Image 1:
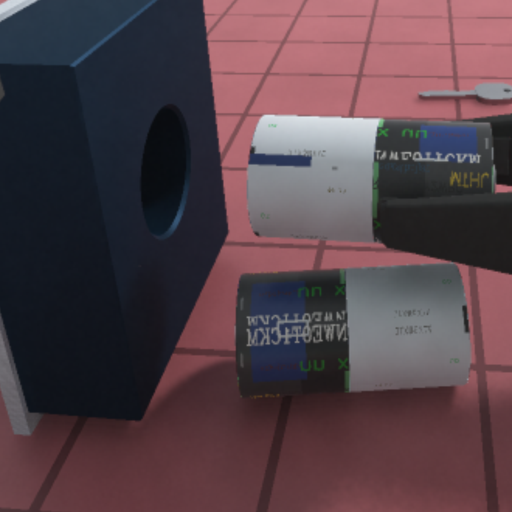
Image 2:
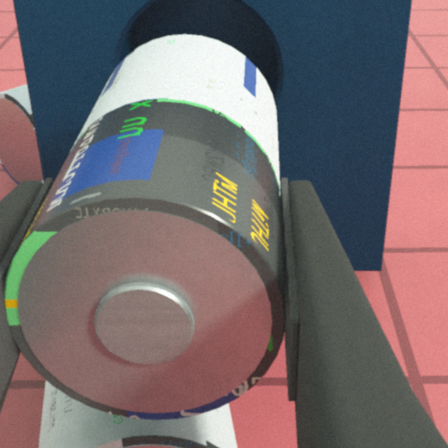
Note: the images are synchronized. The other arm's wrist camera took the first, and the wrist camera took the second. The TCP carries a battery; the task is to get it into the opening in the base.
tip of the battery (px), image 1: (262, 175)
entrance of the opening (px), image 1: (168, 171)
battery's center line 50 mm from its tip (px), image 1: (446, 183)
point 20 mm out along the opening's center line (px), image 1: (238, 174)
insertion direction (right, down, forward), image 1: [-0.99, -0.03, 0.11]
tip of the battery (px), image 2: (189, 121)
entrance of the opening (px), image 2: (198, 75)
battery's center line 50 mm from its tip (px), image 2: (156, 269)
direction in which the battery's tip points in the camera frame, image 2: [0.01, -0.53, 0.85]
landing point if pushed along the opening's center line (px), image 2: (198, 75)
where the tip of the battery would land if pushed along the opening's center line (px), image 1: (167, 171)

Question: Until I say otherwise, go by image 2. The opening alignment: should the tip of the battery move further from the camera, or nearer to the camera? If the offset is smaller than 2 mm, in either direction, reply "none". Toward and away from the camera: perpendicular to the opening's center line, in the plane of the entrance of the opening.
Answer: none

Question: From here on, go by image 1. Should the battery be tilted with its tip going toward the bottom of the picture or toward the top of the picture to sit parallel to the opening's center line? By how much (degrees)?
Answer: 0°
